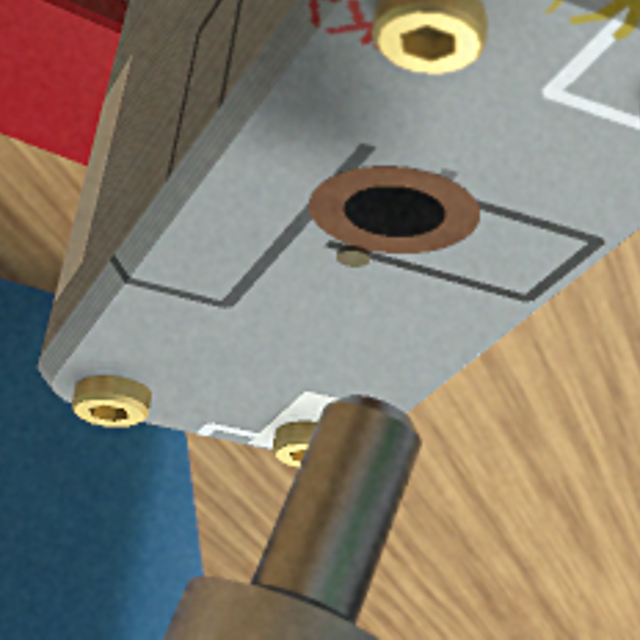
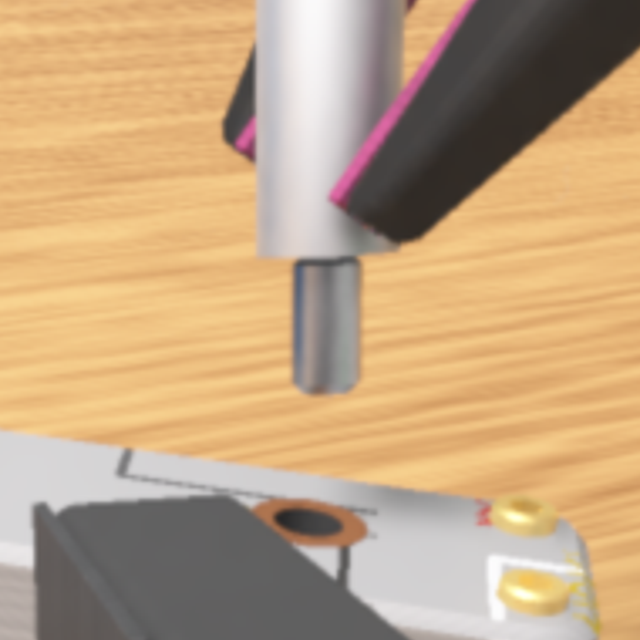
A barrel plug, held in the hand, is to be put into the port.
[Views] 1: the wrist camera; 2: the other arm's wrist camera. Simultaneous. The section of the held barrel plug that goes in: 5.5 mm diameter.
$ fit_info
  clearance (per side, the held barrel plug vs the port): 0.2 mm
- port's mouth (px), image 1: (394, 211)
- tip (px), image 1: (378, 412)
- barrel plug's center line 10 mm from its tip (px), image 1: (303, 604)
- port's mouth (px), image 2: (308, 522)
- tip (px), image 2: (325, 392)
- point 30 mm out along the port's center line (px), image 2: (375, 166)
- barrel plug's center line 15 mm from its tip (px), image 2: (327, 202)
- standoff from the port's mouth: 12 mm
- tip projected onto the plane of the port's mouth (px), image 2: (301, 523)
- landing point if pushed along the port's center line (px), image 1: (396, 217)
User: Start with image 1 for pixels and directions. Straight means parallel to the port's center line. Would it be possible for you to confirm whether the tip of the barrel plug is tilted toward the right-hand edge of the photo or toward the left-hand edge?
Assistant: It is tilted toward the right-hand edge.
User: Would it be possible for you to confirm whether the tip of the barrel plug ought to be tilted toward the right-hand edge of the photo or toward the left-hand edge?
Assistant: It ought to be tilted toward the left-hand edge.
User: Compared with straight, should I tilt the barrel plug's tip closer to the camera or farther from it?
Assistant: Farther from the camera.
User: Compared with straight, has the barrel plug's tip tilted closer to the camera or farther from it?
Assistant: Closer to the camera.
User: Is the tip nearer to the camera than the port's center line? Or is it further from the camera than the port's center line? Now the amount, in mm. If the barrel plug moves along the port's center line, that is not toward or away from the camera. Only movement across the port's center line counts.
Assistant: 1 mm further
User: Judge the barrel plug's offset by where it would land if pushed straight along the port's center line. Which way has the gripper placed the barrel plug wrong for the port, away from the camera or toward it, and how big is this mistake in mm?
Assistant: Away from the camera, 1 mm.
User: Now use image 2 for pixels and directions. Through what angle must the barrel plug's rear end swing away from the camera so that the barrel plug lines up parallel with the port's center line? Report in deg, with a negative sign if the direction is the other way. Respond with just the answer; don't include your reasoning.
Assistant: -13.2
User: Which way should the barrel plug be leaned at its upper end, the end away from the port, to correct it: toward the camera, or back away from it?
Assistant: Toward the camera
